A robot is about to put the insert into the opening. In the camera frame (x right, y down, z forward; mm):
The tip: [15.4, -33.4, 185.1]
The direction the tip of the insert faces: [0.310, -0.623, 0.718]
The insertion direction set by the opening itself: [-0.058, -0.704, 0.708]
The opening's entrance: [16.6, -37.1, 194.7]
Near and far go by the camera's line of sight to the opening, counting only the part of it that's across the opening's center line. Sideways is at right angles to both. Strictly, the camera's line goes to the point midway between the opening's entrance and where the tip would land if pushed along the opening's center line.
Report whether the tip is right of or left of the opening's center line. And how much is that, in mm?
left, 0.7 mm
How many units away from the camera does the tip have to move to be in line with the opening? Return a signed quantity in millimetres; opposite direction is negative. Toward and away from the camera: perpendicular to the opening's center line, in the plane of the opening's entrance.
4.4
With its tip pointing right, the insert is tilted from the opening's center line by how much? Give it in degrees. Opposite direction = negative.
20
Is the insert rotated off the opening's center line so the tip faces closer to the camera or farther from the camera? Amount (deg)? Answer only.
farther, 9 deg
